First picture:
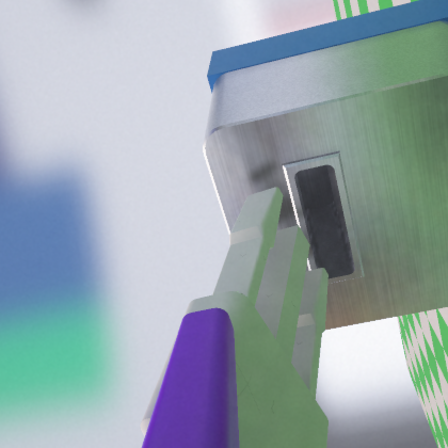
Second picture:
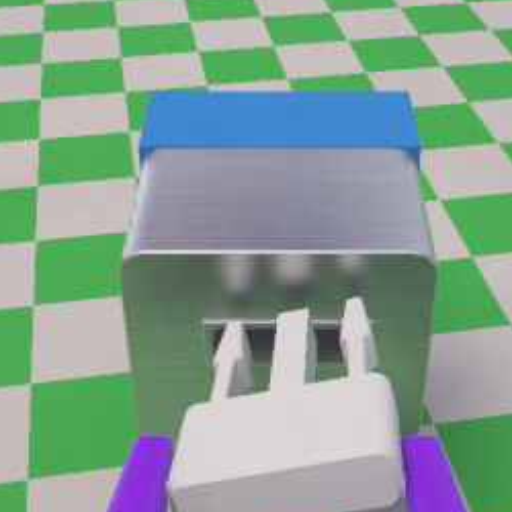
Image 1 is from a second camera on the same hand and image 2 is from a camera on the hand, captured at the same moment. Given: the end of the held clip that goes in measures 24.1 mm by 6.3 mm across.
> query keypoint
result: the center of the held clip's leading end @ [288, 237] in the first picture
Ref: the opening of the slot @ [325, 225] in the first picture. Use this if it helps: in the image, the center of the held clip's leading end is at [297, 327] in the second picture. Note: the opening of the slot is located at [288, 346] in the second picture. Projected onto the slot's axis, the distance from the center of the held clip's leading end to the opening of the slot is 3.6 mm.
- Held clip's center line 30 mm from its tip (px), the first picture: [256, 386]
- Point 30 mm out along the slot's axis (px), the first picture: [358, 351]
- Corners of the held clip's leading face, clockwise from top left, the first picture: [246, 196], [277, 186], [329, 276], [298, 283]
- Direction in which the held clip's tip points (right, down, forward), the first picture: [0.21, -0.47, 0.85]
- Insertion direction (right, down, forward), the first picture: [0.00, -0.39, 0.92]
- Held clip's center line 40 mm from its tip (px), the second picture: [286, 475]
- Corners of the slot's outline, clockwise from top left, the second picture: [211, 328], [364, 329], [362, 362], [213, 362]
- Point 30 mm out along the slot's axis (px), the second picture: [288, 486]
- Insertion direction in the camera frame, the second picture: [0.00, -0.59, 0.81]
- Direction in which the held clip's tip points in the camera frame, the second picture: [0.05, -0.39, 0.92]
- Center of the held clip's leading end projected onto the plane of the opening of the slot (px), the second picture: [297, 312]
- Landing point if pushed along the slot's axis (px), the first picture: [287, 226]

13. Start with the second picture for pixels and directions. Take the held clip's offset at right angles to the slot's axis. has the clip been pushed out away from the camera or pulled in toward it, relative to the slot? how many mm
pulled in toward the camera, 7.1 mm

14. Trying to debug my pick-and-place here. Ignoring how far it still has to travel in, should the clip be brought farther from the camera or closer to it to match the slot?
Farther

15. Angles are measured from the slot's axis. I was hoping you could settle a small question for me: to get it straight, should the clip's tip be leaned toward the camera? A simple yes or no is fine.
Yes

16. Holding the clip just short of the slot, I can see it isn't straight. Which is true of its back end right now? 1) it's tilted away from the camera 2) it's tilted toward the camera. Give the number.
2

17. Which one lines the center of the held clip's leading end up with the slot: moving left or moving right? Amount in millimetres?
Left, 1.6 mm

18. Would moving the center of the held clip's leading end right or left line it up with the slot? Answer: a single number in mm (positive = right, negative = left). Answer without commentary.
-1.6

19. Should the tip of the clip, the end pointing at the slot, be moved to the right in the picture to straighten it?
No

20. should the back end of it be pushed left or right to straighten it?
right

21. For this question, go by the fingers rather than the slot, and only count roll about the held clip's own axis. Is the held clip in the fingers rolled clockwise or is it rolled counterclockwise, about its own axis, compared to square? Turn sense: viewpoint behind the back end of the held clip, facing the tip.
Counterclockwise

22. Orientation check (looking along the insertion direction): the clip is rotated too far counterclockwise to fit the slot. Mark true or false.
True

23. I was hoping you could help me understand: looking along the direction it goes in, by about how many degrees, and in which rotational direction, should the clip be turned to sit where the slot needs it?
14° clockwise
